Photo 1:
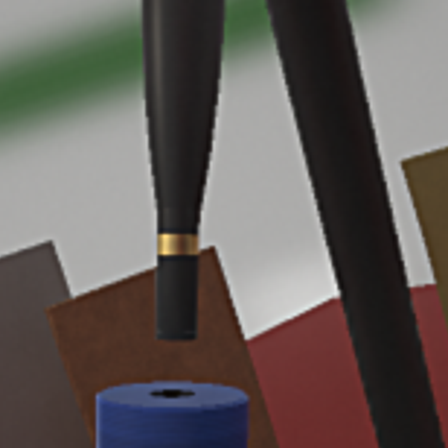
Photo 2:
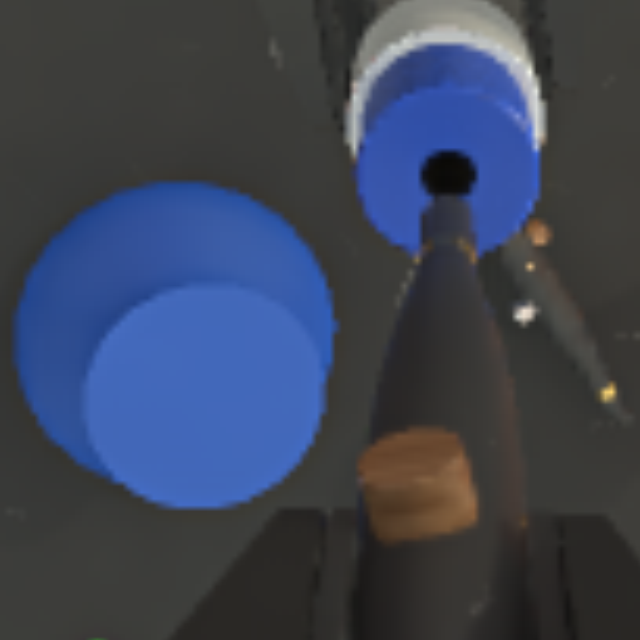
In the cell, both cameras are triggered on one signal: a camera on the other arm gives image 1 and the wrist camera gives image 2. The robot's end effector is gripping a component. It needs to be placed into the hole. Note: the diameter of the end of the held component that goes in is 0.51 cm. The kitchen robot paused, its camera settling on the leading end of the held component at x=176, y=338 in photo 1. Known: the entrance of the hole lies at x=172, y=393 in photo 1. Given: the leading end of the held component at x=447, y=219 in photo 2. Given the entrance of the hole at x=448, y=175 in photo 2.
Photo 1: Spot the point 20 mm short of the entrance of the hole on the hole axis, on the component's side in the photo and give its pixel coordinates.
x=172, y=223
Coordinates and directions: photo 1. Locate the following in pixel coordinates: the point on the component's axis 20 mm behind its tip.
x=179, y=172
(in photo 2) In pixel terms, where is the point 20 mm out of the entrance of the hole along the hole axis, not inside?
x=452, y=255
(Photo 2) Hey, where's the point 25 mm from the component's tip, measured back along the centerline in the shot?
x=445, y=333
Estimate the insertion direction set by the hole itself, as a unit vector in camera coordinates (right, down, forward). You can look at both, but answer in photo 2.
[0.00, -0.22, 0.98]
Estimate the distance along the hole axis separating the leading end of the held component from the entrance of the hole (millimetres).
6.3
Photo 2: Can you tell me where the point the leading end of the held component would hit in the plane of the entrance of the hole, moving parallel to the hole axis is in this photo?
x=446, y=195
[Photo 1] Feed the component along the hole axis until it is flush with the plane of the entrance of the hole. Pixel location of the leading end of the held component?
x=176, y=390
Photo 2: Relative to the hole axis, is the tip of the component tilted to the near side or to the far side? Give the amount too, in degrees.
0 degrees
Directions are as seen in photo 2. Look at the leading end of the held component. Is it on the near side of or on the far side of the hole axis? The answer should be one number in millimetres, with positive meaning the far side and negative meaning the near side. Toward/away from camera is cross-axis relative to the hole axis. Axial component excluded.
2.1
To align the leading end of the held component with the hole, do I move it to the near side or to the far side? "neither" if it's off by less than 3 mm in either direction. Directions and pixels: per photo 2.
neither
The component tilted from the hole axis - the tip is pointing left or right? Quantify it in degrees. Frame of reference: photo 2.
1 degree right
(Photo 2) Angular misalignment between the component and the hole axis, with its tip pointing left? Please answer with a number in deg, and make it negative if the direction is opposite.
-1
